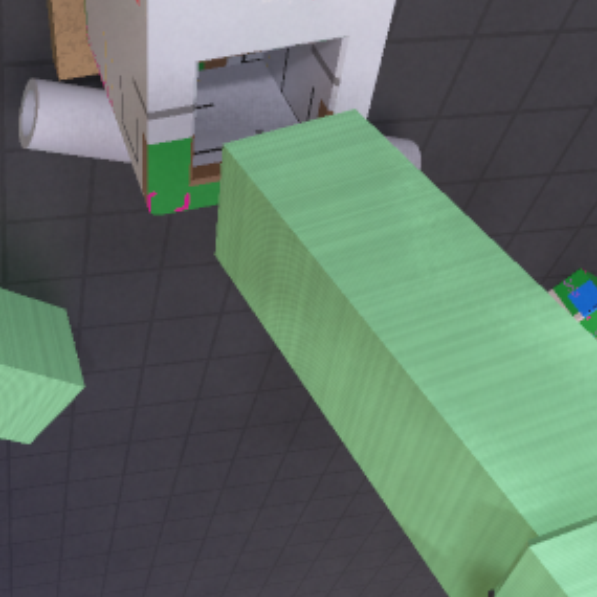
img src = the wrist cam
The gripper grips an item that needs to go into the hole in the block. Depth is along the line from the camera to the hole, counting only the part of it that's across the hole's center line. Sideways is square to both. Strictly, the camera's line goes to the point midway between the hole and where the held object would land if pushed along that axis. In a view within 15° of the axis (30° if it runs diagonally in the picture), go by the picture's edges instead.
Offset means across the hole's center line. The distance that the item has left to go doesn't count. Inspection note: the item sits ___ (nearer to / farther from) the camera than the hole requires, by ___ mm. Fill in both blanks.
Farther from, 5.4 mm

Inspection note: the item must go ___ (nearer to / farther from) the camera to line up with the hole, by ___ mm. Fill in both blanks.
Nearer to, 5.4 mm

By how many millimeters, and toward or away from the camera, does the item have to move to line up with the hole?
5.4 mm toward the camera.

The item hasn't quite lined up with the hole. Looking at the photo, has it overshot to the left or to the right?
It has overshot to the left.

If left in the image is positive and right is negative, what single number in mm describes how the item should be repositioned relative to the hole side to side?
-2.9 mm

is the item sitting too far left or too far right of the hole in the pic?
too far left

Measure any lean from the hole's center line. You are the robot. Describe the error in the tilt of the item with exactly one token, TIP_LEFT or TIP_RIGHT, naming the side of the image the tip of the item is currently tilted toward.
TIP_LEFT

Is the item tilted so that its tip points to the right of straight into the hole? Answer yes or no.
no

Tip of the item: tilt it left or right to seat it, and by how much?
Right by 9°
